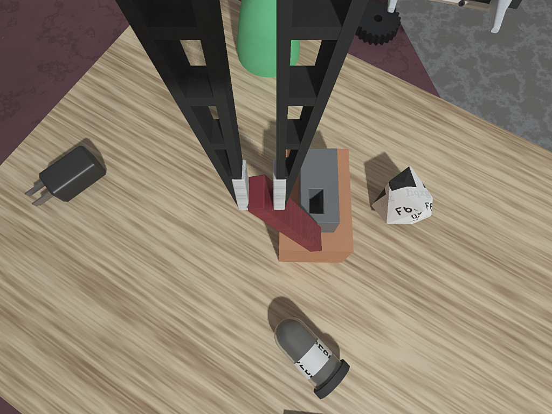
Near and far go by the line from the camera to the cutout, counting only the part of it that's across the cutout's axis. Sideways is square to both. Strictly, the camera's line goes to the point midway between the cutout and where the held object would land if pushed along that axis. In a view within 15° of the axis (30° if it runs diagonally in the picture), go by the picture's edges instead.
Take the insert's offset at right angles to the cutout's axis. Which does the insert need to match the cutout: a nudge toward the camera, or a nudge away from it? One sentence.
It needs a nudge away from the camera.
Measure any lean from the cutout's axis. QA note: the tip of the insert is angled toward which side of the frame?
Right
